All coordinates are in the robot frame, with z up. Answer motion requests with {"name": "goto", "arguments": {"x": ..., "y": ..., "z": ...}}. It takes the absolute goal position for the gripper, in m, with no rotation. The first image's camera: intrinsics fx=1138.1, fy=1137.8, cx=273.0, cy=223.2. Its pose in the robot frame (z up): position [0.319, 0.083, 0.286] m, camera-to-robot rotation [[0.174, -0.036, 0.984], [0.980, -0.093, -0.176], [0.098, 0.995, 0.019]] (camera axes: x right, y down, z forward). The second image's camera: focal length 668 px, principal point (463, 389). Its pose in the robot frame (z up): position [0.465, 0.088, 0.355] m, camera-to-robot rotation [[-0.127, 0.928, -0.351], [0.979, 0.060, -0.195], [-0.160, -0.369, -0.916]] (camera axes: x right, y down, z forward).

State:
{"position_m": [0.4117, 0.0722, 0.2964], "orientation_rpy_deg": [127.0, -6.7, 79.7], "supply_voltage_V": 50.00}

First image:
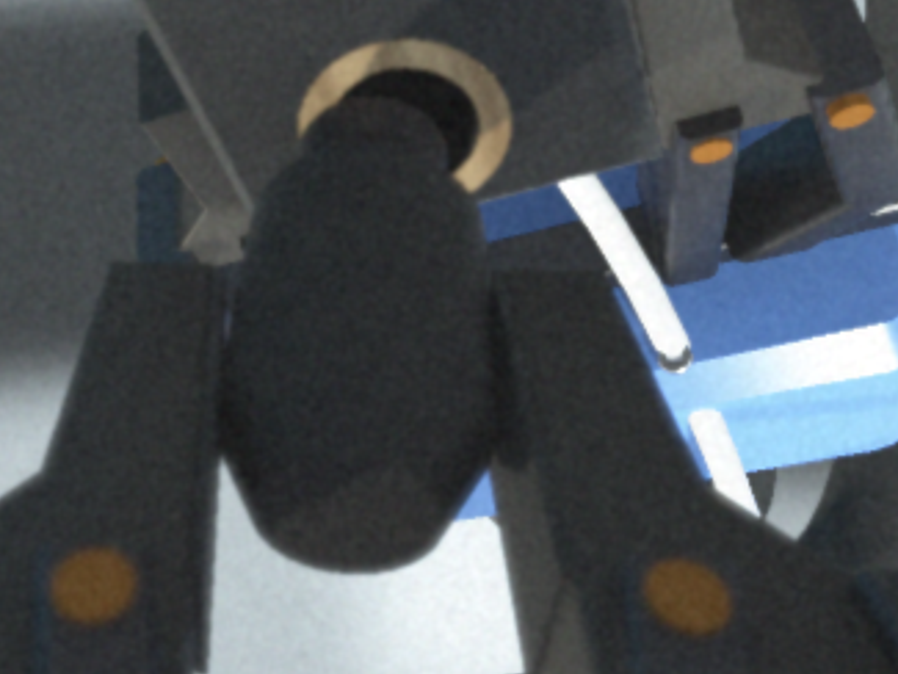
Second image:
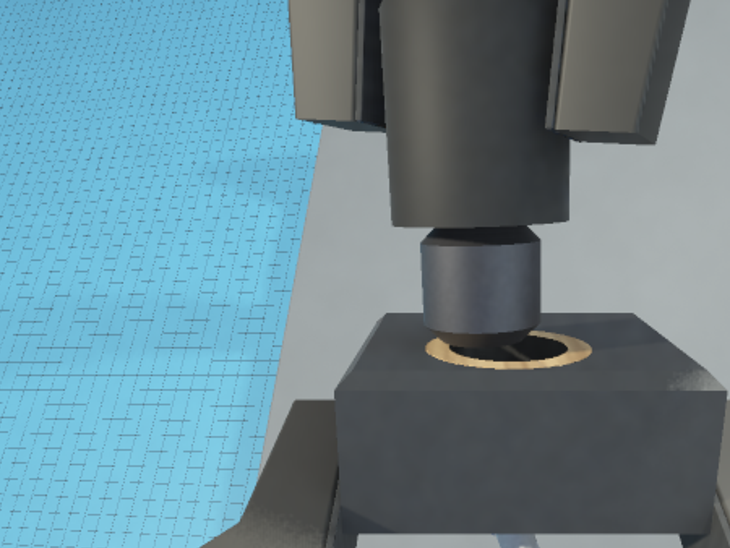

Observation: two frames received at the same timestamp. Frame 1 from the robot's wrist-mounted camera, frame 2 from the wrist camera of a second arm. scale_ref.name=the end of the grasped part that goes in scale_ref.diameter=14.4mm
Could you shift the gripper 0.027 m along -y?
{"name": "goto", "arguments": {"x": 0.4117, "y": 0.0452, "z": 0.2964}}
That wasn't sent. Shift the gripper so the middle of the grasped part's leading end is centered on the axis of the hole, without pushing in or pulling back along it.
{"name": "goto", "arguments": {"x": 0.4114, "y": 0.0753, "z": 0.2960}}
